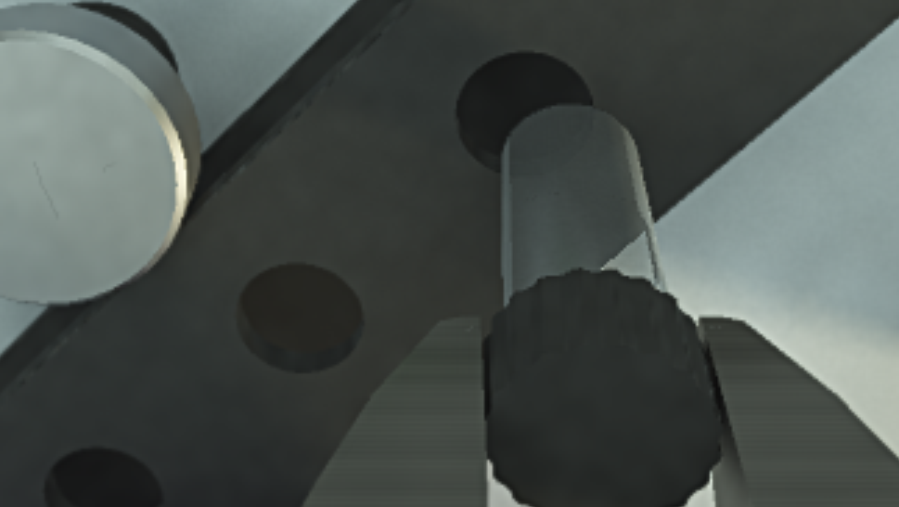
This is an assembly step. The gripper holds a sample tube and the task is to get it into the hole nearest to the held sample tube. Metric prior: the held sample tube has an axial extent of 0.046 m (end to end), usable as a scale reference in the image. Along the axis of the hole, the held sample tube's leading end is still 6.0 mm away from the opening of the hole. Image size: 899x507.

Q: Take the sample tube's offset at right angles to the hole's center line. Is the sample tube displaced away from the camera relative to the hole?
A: Yes
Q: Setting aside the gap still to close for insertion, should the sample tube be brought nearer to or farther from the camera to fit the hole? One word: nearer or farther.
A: nearer
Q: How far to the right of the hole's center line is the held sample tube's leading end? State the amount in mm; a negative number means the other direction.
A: 4
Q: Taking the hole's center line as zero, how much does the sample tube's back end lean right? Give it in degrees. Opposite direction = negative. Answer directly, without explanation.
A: -3
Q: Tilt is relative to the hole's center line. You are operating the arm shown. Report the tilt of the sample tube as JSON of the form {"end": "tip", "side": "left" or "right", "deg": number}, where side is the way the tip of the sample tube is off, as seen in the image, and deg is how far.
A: {"end": "tip", "side": "right", "deg": 3}
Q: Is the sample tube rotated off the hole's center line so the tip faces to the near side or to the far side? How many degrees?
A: near side, 3°
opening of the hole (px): (524, 115)
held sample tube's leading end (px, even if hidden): (569, 159)
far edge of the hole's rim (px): (536, 175)
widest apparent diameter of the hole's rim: 139 px
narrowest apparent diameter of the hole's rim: 124 px
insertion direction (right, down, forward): [0.04, -0.31, 0.95]
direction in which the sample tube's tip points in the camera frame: [0.08, -0.36, 0.93]
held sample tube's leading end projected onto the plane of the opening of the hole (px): (564, 137)
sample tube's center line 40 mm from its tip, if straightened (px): (616, 371)
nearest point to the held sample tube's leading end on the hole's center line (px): (527, 137)
